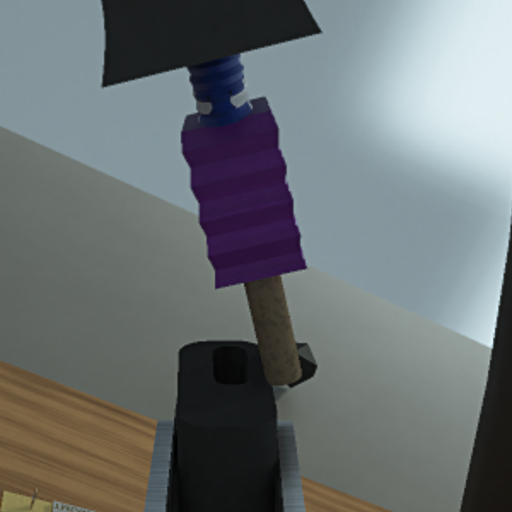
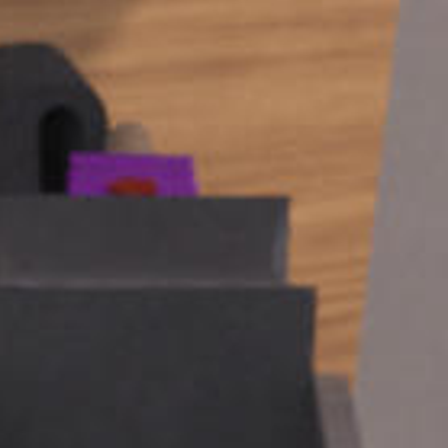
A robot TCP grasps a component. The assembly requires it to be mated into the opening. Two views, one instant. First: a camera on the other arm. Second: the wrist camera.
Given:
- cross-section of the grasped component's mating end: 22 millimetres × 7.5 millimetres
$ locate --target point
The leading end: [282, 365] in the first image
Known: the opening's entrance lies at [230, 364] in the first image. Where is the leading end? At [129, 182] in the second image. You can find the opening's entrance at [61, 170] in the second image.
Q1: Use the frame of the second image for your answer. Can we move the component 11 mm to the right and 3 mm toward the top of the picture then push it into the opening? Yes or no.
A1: No. That move goes the wrong way. Swing the component's tail end 13° to the right, pivoting on its leading end. Move the component 11 mm to the left and 3 mm toward the top of the picture. Then guide it straight in.
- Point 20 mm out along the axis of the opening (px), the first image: [231, 276]
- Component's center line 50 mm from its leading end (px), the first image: [230, 135]
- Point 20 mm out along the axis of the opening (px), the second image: [88, 211]
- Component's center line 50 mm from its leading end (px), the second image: [134, 301]
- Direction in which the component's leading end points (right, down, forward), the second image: [0.02, -0.38, 0.92]
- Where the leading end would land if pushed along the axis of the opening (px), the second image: [127, 180]
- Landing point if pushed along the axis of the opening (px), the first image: [282, 369]
